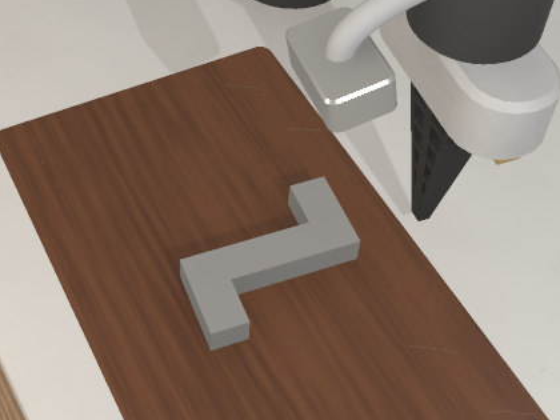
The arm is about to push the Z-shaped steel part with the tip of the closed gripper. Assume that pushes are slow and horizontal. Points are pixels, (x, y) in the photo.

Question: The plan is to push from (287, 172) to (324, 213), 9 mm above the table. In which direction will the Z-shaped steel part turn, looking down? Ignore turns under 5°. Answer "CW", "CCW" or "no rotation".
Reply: CW
